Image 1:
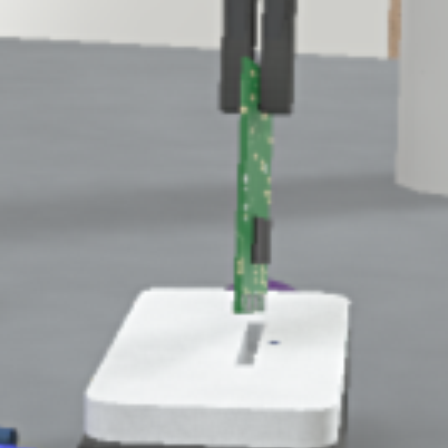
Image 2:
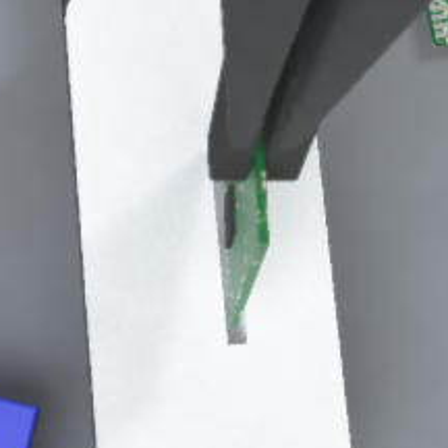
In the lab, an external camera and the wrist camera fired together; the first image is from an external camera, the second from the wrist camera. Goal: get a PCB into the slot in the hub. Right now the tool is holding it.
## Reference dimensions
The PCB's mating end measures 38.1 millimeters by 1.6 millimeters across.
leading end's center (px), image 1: x=250, y=313
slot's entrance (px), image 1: x=250, y=342
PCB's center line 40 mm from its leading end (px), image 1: x=257, y=114
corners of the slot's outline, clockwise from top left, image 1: x=247, y=321, x=264, y=321, x=253, y=366, x=234, y=365
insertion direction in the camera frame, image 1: [-0.01, 0.97, 0.24]
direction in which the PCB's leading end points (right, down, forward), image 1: [-0.03, 1.00, 0.05]
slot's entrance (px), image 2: x=227, y=237
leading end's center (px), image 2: x=229, y=227
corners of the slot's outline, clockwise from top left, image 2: x=208, y=134, x=227, y=132, x=247, y=343, x=227, y=345
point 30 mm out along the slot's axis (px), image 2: x=246, y=215
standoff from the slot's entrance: 5.8 mm
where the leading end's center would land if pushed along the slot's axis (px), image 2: x=225, y=231
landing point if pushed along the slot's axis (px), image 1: x=249, y=341
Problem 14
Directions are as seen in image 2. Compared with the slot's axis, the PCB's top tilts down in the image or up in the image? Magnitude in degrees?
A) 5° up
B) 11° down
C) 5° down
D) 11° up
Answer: D
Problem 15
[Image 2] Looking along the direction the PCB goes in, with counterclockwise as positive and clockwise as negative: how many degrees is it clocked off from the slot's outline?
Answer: -4°
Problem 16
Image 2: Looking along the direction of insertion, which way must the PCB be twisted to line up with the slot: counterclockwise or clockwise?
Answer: counterclockwise
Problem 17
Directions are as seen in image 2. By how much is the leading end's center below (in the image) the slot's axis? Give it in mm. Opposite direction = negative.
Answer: -1.1
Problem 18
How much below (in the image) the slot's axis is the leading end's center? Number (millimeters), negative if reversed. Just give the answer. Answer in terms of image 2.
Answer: -1.1
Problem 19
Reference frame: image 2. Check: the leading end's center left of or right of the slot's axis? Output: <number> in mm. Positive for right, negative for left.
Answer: -0.3
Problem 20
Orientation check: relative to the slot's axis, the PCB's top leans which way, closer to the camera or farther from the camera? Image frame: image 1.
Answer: farther
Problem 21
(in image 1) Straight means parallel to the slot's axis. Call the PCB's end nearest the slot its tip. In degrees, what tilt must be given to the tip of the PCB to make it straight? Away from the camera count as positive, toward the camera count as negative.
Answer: +11°
